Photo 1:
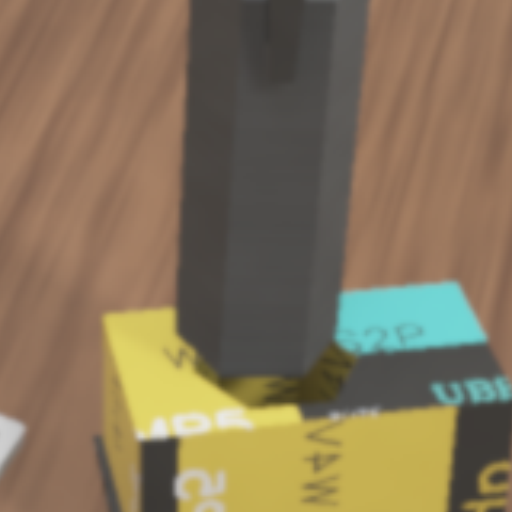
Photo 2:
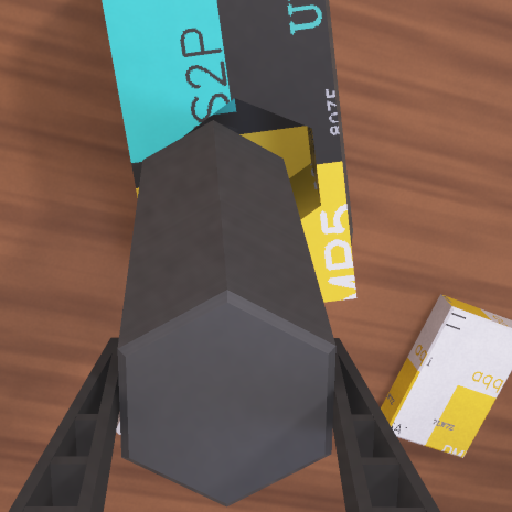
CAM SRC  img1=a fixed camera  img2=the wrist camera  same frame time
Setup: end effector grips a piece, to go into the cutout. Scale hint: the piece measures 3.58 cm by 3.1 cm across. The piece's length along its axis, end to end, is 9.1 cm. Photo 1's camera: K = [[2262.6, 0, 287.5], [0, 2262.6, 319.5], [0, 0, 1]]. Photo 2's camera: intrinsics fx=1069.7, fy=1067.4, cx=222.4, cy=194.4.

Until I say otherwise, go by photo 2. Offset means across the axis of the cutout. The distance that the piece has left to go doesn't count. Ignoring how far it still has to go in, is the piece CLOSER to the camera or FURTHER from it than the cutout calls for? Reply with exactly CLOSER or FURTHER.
FURTHER
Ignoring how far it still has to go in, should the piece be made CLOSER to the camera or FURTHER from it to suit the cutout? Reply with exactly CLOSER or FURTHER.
CLOSER
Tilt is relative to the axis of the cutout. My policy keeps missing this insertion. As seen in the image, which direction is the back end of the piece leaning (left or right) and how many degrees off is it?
Right, 2 degrees
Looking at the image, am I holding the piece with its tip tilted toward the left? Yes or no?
Yes
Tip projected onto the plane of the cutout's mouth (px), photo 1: (255, 344)
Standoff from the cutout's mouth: 2 mm
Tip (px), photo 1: (255, 337)
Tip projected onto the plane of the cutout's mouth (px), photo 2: (213, 192)
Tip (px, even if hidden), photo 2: (213, 195)
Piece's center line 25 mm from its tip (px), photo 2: (215, 236)
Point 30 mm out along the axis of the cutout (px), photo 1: (281, 244)
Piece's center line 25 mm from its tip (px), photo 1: (262, 241)
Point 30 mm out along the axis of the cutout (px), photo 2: (248, 228)
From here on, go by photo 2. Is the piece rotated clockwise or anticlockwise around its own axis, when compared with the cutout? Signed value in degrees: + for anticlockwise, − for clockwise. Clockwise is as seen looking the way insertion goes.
-8
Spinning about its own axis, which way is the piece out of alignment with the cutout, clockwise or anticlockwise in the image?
It's out clockwise.
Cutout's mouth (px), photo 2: (245, 176)
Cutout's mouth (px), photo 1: (275, 363)
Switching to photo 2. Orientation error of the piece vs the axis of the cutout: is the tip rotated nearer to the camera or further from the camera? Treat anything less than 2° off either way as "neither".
neither
